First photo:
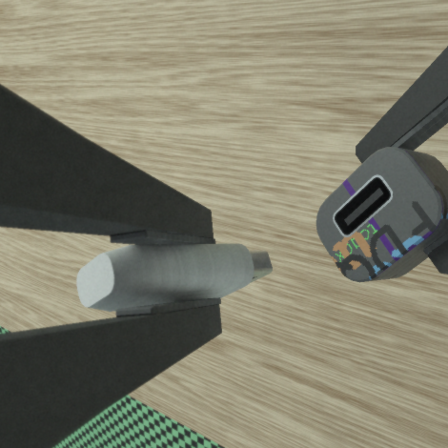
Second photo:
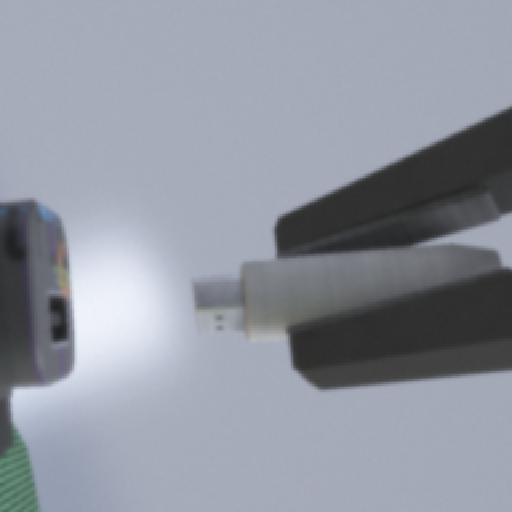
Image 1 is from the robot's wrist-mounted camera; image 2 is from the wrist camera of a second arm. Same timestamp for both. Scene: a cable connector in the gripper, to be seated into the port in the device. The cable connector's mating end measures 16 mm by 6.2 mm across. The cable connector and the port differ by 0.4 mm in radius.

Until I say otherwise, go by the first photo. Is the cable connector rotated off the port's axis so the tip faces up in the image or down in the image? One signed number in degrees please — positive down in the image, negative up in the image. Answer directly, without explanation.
0.2

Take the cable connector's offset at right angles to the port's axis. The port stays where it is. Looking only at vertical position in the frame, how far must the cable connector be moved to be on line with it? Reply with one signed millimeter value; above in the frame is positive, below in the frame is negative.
+16 mm

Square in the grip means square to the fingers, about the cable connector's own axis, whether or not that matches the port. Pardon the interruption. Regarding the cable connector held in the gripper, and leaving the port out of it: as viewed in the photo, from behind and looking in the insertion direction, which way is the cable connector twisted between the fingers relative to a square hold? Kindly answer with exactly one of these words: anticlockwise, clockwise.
anticlockwise

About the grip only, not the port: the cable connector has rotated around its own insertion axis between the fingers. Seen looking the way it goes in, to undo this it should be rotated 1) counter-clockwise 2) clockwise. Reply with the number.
2

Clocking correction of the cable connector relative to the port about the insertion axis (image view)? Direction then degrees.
CCW 14.6 deg

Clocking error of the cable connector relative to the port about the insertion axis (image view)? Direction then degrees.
CW 14.6 deg

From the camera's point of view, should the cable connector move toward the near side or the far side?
Toward the near side.

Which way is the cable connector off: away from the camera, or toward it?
away

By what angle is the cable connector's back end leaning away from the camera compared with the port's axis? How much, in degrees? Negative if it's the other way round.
-0.3
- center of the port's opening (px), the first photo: [361, 207]
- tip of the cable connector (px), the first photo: [249, 270]
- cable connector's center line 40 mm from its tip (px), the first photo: [118, 279]
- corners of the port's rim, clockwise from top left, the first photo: [332, 217], [377, 174], [393, 195], [345, 237]
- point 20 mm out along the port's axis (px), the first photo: [313, 204]
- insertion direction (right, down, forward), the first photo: [0.74, -0.03, 0.67]
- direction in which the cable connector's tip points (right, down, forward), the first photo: [0.74, -0.03, 0.67]
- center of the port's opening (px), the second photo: [58, 318]
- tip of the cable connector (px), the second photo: [195, 307]
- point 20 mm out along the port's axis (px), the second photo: [199, 307]
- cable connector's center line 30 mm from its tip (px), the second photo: [384, 292]
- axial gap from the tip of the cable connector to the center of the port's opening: 19 mm
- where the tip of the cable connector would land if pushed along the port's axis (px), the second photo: [83, 315]
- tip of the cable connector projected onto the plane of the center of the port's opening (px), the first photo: [295, 267]

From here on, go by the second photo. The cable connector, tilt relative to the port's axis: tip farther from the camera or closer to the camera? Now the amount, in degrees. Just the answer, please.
farther, 0.4°

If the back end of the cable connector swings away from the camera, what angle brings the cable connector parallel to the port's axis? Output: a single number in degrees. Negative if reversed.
0.4
